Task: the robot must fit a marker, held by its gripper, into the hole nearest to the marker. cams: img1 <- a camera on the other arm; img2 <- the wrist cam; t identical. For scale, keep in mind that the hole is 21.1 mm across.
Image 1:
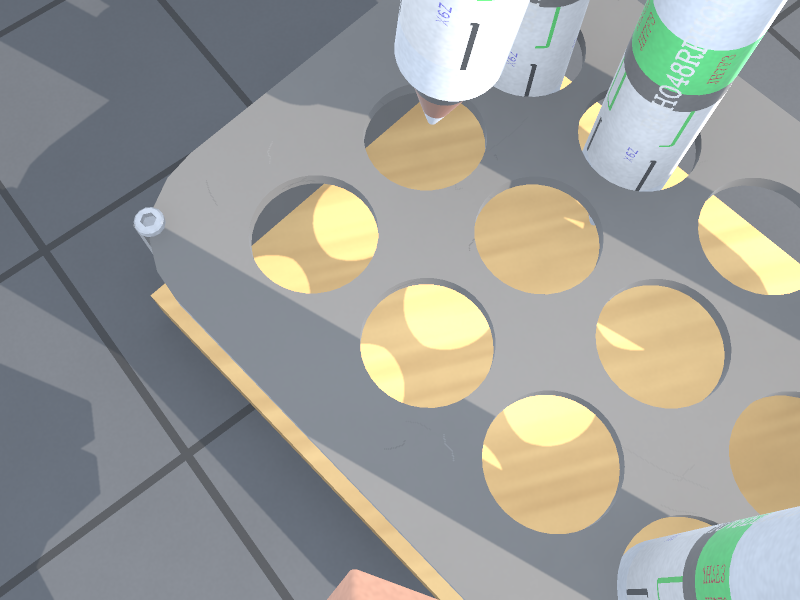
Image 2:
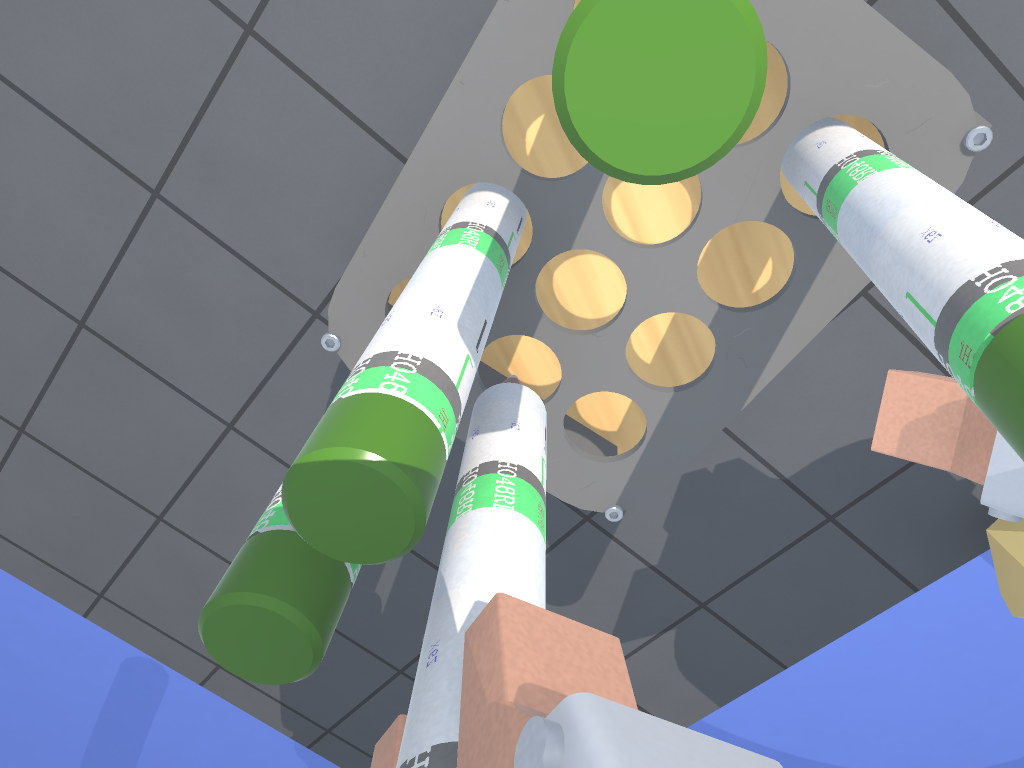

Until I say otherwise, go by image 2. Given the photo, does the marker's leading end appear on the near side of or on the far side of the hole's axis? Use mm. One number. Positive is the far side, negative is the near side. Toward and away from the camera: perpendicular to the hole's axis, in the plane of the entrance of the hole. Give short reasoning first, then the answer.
Image 2: leading end at (513, 377), hole at (518, 373)
Image 1: leading end at (432, 120), hole at (425, 135)
Let g be the gap along the axis, d the offset away from image 2's camera, and s the offset to the right in image 2
s ≈ -1.0 mm
In image 2 it looks 1.2 mm out along the axis: 0.48 g + 0.88 d = 1.2
In image 1 it looks 1.0 mm across the axis (right is positive): -0.95 d - 0.32 s = 1.0
Solving: g = 3.8 mm, d = -0.7 mm
Final answer: -0.7

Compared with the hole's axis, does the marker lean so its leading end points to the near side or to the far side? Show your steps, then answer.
If it were straight, the marker would be seen about 29° from end-on
It's seen about 24° from end-on
Its tail end leans 29 - 24 = 5° to the near side, so its leading end points to the far side
Final answer: far side

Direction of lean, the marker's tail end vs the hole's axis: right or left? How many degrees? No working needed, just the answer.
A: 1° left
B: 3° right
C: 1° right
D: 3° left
B
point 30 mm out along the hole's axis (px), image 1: (434, 17)
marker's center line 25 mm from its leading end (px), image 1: (454, 34)
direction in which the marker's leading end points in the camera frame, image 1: [-0.08, 0.26, 0.96]
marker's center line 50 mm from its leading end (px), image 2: (501, 489)
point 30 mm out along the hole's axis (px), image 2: (503, 441)
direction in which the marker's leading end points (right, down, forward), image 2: [0.05, -0.41, 0.91]
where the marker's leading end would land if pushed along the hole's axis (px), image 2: (515, 370)
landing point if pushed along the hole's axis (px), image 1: (431, 132)
